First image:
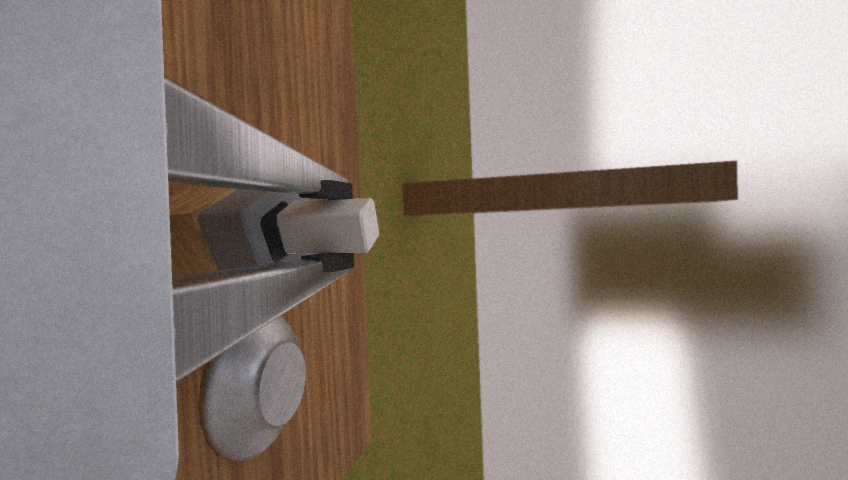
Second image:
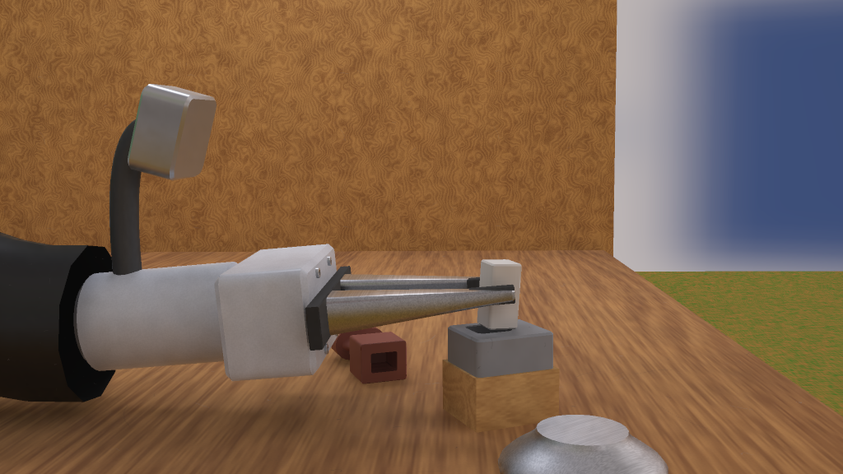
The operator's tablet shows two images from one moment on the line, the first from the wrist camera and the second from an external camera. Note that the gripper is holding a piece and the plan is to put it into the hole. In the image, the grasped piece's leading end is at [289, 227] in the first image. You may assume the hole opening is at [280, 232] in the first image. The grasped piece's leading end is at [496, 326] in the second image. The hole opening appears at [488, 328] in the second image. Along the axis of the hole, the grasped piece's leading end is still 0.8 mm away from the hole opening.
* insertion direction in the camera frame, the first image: [-0.96, 0.03, 0.27]
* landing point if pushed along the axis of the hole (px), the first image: [287, 227]
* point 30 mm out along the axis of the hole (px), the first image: [356, 228]
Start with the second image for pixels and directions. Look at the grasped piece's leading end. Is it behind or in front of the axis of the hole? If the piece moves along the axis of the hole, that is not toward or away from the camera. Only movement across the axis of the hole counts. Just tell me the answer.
behind
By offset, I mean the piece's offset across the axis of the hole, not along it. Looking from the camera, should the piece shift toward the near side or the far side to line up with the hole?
Near side
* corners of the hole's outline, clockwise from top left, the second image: [463, 326], [496, 323], [513, 330], [479, 333]
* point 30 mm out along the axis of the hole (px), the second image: [488, 267]
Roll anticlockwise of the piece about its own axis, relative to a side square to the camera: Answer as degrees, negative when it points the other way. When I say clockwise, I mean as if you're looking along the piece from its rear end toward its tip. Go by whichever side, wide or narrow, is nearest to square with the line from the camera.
27
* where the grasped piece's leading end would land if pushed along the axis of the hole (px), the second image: [496, 327]
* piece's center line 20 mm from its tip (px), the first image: [339, 225]
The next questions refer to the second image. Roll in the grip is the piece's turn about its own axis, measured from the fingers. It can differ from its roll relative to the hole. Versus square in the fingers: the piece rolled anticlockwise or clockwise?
anticlockwise
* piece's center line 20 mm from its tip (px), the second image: [499, 286]
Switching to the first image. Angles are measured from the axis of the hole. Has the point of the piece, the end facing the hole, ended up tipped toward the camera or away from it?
Toward the camera
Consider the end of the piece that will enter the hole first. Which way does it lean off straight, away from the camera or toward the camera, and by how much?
Toward the camera, 4°
